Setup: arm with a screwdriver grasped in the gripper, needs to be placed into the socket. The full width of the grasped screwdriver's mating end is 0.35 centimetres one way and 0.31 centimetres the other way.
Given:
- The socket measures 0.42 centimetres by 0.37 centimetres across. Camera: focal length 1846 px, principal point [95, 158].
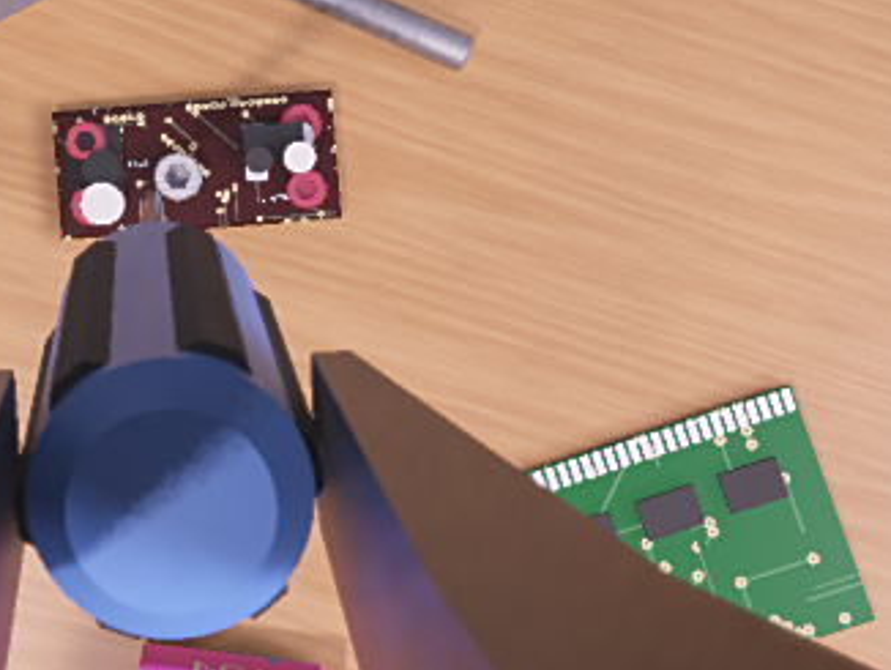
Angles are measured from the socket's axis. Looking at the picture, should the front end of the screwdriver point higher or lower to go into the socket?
lower

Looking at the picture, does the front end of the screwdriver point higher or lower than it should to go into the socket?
higher

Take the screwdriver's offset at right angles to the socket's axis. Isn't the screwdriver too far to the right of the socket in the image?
No

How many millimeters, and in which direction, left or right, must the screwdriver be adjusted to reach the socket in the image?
3.2 mm, right

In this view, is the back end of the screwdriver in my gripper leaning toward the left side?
No

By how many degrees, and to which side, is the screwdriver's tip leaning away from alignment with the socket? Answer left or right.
3 degrees, left

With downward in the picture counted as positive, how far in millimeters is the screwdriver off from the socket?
+3.7 mm
